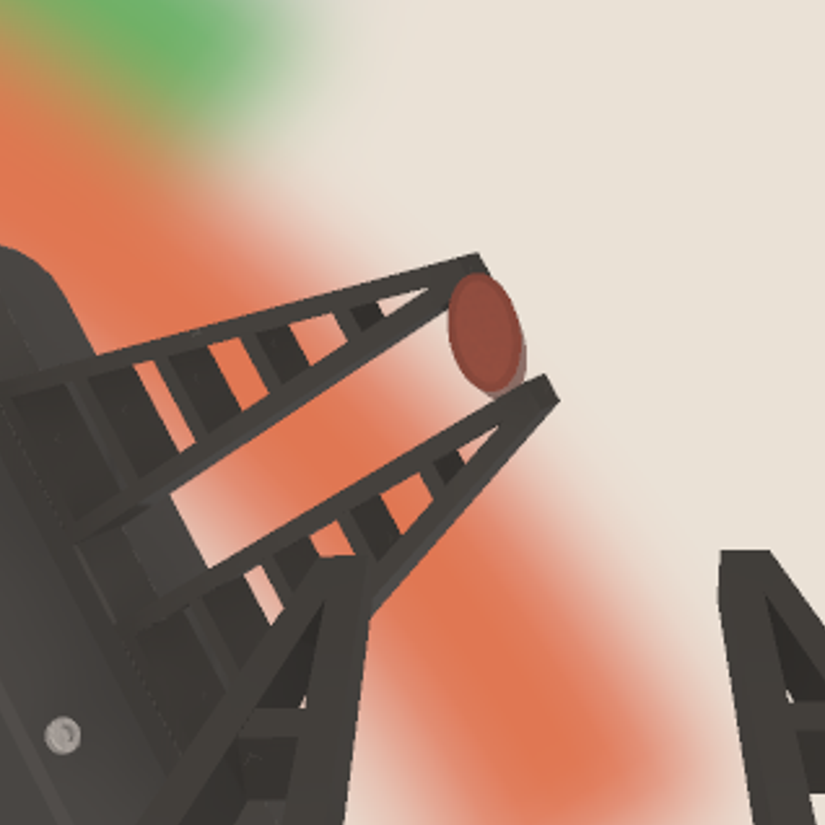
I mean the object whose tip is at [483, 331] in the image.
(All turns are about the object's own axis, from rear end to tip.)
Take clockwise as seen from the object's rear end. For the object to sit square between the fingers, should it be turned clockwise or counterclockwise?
clockwise
